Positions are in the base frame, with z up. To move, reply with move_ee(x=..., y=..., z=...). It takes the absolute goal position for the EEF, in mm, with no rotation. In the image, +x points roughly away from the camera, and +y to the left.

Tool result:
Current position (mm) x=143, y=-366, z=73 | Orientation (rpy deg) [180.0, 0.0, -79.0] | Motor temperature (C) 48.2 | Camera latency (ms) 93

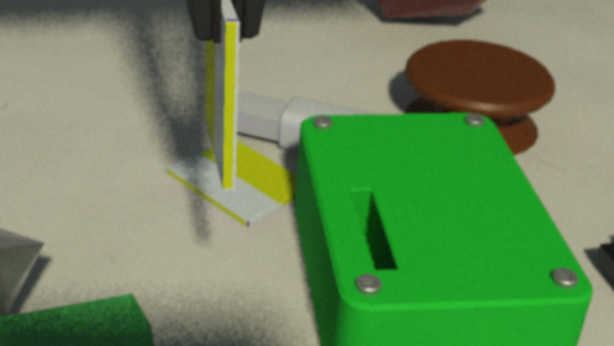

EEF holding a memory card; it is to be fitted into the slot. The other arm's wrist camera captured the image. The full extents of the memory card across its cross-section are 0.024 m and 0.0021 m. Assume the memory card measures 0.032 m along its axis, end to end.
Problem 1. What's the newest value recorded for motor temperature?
48.2 C
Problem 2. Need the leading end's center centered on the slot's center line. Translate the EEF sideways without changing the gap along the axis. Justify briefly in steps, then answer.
Now at x=143, y=-366, z=73
Move by x=8, y=-31, z=0
x: 143 + 8 = 151
y: -366 - 31 = -397
z: 73 + 0 = 73
Answer: move_ee(x=151, y=-397, z=73)
